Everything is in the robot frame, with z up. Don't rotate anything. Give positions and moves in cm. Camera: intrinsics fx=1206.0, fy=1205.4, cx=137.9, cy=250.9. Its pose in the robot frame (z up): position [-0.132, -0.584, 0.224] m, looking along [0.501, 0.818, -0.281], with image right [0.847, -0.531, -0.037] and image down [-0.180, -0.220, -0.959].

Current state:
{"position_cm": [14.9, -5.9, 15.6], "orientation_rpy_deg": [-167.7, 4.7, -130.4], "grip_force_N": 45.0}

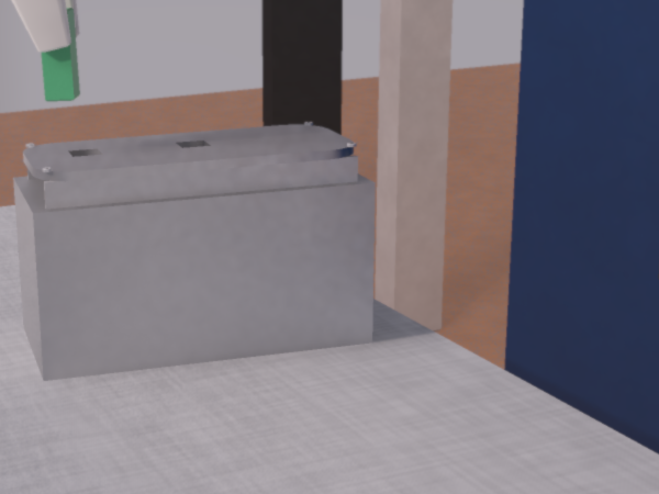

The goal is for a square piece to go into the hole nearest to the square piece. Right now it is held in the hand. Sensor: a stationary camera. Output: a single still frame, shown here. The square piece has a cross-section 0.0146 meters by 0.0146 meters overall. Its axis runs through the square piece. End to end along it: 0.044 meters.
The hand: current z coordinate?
15.6 cm
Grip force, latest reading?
45.0 N
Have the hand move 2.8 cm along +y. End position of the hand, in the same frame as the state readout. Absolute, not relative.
[14.9, -3.1, 15.6]
